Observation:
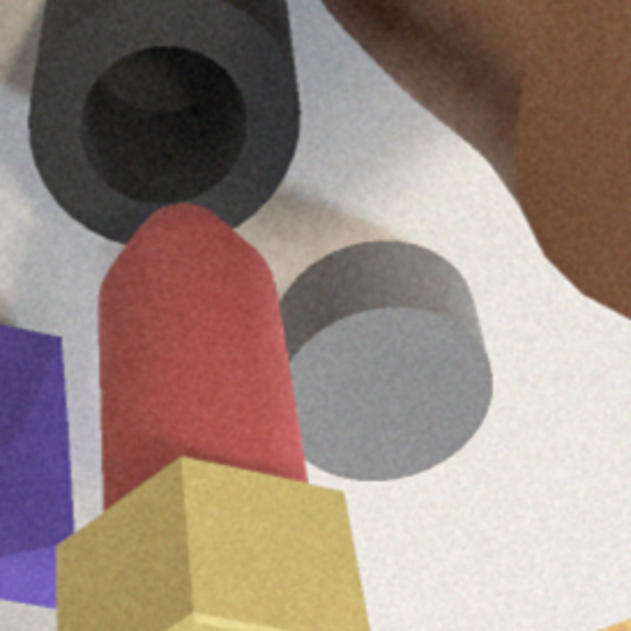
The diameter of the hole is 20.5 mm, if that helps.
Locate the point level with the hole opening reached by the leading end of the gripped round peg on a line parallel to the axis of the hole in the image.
[180, 158]
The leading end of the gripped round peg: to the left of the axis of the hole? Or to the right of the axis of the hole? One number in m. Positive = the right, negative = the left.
0.0022
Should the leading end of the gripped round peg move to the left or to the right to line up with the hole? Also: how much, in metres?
left, 0.0022 m
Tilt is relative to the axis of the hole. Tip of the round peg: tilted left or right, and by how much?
Left by 3°
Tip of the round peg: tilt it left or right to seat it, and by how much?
Right by 3°
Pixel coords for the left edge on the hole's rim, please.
[80, 130]
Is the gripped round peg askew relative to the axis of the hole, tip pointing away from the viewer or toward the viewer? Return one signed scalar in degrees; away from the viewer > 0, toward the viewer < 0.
-3
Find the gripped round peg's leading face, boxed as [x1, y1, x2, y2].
[135, 204, 226, 282]
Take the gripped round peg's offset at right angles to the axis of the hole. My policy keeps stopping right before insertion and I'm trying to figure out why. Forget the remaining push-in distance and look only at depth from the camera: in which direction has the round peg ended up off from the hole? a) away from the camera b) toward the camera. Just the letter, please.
a
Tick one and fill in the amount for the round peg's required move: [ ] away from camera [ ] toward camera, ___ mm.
Toward camera, 4.0 mm
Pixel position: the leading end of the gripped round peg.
[180, 244]
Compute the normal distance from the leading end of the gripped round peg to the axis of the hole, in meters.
0.0046 m
